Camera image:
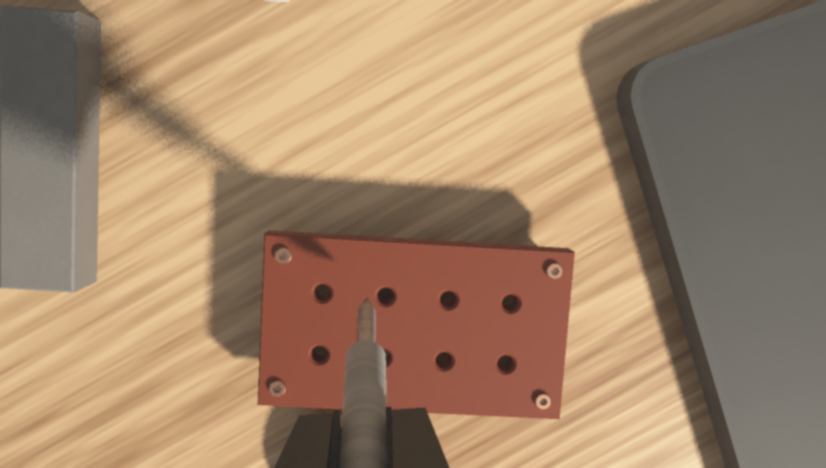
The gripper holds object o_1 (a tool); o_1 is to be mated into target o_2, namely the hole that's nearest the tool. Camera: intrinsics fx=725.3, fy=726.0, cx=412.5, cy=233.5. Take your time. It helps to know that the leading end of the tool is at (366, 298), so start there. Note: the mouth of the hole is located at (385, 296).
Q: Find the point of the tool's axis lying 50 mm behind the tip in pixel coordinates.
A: (364, 424)

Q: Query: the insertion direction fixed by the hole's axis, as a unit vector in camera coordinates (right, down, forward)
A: [-0.04, -0.12, 0.99]

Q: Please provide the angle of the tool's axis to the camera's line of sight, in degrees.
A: 30°

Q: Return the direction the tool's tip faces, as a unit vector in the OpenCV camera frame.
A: [-0.05, -0.42, 0.91]

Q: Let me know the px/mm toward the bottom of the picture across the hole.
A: 3.6

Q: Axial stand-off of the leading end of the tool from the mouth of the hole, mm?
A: Can't tell exactly when looking along the axis: roughly 2 to 23 mm. A side view would settle it.

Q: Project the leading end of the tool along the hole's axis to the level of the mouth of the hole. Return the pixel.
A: (367, 291)

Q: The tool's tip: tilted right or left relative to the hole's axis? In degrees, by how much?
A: left, 1°

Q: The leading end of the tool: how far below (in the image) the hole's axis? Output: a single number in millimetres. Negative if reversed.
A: -1.5

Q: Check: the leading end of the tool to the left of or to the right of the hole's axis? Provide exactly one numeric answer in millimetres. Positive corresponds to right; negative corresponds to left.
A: -5.0

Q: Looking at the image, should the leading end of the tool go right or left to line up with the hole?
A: right

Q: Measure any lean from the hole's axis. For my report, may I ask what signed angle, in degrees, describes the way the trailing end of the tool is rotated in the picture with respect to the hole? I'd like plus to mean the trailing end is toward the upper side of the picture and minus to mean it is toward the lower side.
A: -18°

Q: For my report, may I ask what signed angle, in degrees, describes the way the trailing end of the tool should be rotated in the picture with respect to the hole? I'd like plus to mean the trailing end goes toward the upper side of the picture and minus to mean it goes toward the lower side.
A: +18°
